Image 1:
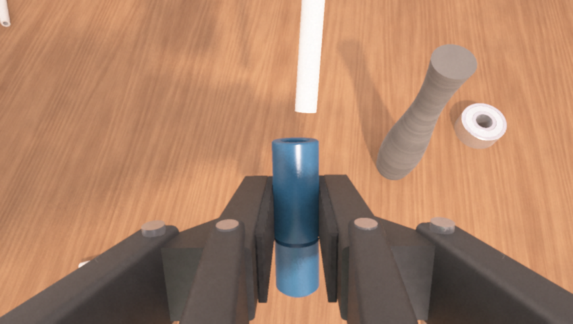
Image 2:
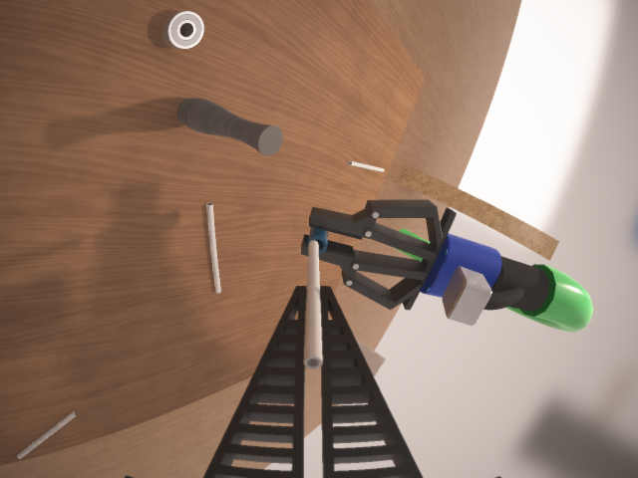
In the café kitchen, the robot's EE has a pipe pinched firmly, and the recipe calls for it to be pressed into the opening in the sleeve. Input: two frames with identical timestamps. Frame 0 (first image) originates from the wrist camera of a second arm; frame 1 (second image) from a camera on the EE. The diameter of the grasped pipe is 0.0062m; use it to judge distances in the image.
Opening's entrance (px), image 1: (295,140)
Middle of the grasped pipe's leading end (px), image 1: (305,111)
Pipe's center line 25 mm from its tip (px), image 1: (311,20)
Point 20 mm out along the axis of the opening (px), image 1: (293,68)
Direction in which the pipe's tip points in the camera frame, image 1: [-0.06, 0.97, 0.23]
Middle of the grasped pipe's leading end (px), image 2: (313,244)
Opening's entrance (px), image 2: (317,245)
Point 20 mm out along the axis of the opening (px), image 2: (315,258)
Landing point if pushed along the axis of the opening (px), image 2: (314,239)
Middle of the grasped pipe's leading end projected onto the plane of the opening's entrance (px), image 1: (305,138)

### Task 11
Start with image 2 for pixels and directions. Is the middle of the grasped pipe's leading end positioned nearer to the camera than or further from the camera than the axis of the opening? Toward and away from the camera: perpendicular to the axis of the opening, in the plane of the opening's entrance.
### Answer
Nearer

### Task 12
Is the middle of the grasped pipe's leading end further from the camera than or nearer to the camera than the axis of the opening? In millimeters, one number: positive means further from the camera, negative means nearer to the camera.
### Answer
-4

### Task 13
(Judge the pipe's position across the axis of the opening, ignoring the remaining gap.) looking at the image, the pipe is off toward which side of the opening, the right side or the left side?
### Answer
the left side

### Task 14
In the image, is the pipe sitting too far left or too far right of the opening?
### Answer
Left

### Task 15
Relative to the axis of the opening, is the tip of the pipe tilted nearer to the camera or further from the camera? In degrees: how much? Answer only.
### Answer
Further, 4°

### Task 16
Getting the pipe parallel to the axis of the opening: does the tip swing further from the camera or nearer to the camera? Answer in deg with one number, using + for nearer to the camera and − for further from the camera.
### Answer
4

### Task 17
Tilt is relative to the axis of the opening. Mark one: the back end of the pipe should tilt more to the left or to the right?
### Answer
left

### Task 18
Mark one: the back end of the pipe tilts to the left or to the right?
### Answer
right

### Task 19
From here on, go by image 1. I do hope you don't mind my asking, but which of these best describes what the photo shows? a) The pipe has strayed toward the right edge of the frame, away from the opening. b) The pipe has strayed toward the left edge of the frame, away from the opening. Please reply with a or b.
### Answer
a

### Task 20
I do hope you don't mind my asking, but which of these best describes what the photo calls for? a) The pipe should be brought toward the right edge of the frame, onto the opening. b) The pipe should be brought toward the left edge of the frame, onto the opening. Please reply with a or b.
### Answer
b

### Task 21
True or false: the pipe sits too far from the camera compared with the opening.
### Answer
True

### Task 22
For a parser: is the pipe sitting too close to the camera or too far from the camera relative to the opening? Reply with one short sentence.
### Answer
It is too far from the camera.
